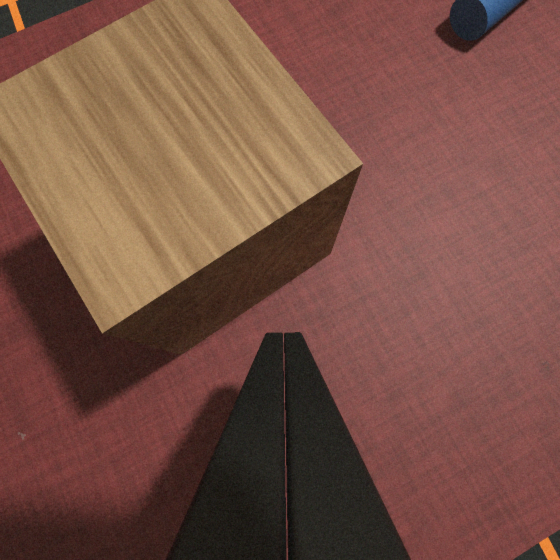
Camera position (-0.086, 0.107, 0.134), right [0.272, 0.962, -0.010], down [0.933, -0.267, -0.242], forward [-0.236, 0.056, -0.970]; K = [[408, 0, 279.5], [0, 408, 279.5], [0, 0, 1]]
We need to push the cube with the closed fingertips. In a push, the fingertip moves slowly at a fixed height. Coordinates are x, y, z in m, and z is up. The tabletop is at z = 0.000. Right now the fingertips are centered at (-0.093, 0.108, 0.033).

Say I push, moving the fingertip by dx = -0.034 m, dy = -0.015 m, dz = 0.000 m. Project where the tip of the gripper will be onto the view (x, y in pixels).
(192, 242)

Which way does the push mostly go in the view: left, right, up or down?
up

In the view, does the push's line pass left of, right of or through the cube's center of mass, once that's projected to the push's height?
Left of it

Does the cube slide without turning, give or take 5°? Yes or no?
No
